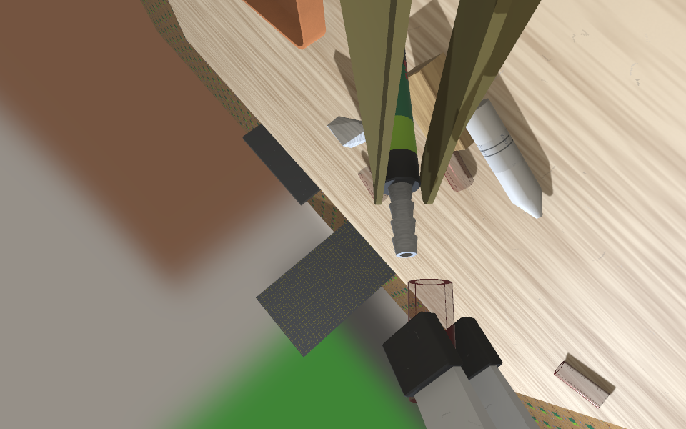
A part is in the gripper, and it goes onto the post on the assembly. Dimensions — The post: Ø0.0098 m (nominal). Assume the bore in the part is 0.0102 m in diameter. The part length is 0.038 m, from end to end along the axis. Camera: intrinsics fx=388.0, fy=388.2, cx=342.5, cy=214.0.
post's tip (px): (406, 254)
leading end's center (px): (429, 282)
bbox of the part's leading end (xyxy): [407, 278, 452, 285]
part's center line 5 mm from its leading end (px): (430, 296)
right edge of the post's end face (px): (416, 254)
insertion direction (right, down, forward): [-0.03, -0.92, 0.38]
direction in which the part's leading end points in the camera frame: [0.04, -0.95, 0.31]
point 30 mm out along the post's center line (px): (414, 338)
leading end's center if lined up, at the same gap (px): (409, 286)
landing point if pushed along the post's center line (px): (425, 249)
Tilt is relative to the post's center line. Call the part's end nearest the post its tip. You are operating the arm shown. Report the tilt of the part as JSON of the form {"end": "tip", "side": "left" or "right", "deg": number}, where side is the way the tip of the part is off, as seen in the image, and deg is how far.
{"end": "tip", "side": "right", "deg": 5}
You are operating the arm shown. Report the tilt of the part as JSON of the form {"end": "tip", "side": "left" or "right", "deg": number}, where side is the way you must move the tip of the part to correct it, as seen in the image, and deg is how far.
{"end": "tip", "side": "left", "deg": 5}
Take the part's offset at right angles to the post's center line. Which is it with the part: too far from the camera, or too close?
Too close to the camera, 5.5 mm.
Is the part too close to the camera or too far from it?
Too close
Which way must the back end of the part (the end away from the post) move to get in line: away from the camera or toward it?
Toward it
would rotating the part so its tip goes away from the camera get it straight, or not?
yes
